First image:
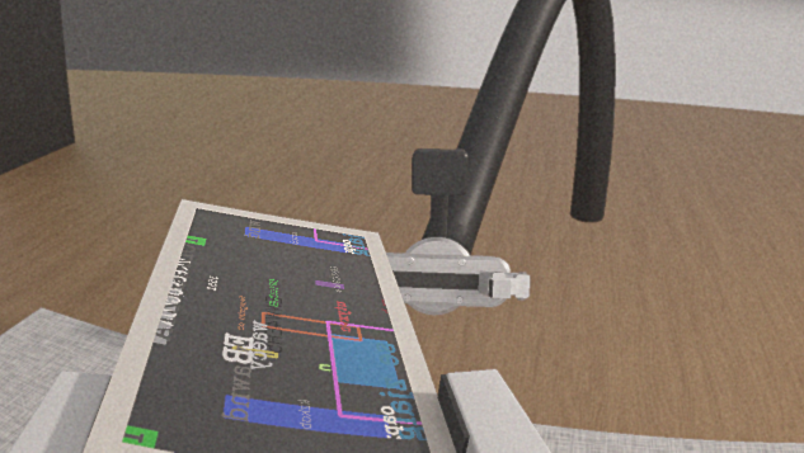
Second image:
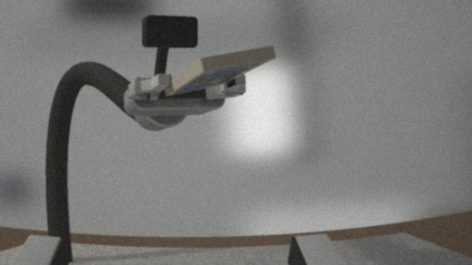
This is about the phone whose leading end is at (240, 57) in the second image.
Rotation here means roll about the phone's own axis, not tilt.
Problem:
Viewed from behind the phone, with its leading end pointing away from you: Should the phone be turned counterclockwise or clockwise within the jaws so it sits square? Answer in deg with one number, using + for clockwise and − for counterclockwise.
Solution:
-11
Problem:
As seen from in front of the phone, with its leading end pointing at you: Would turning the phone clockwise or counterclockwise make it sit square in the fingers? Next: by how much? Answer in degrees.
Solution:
Clockwise, 11 deg
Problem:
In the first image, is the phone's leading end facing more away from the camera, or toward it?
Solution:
Away
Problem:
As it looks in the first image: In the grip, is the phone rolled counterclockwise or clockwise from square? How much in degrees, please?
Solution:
Clockwise, 11 deg
